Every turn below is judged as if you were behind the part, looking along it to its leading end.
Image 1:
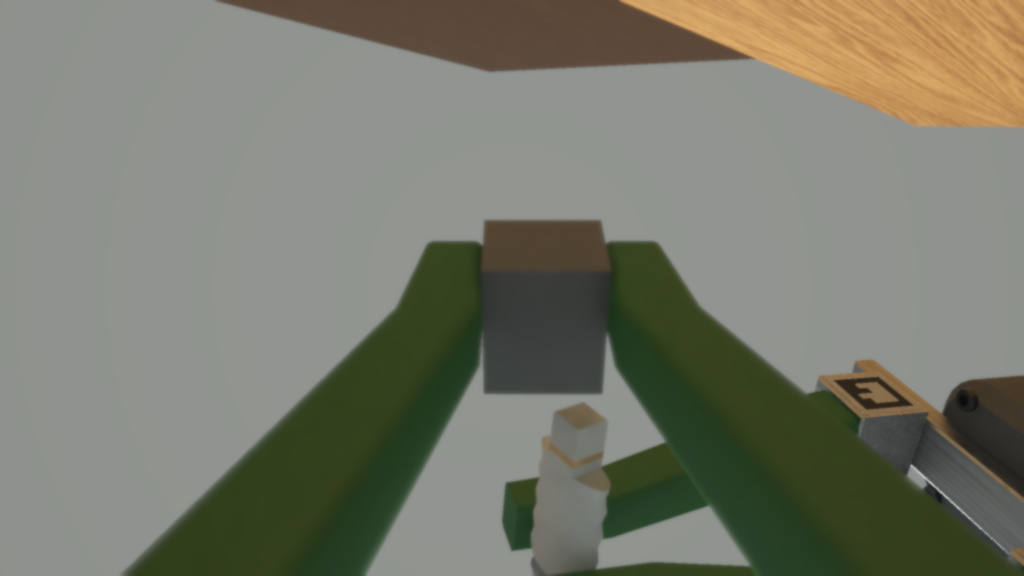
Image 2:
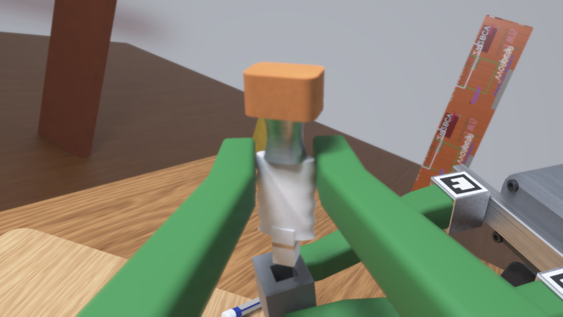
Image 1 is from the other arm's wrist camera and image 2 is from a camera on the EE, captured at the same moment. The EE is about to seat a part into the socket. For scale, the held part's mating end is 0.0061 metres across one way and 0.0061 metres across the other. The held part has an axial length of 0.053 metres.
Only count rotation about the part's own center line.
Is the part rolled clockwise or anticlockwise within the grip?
Clockwise
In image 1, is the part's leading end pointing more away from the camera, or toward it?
Toward
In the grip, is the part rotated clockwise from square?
Yes
